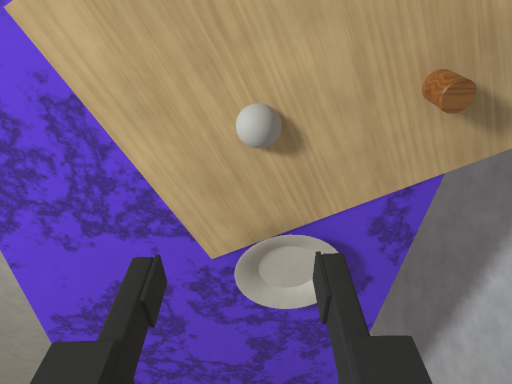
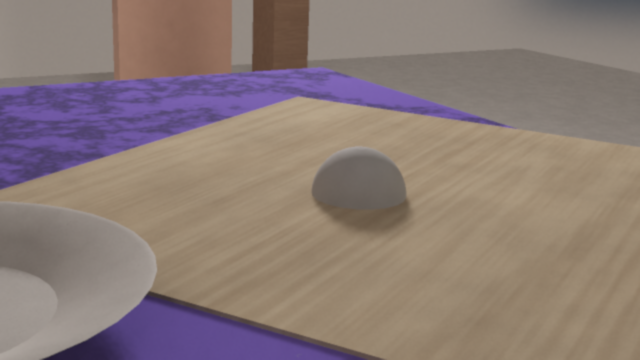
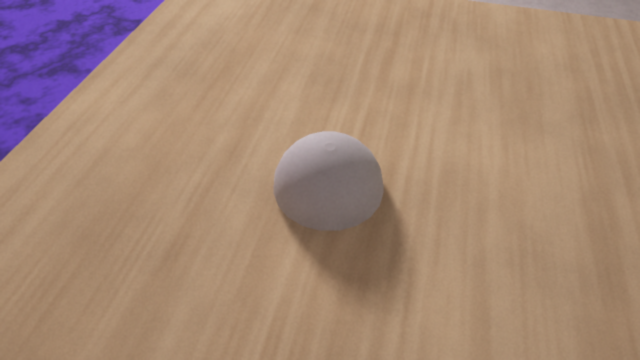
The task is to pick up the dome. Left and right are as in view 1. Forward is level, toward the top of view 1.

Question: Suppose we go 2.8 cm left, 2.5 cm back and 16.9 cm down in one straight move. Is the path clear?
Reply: Yes
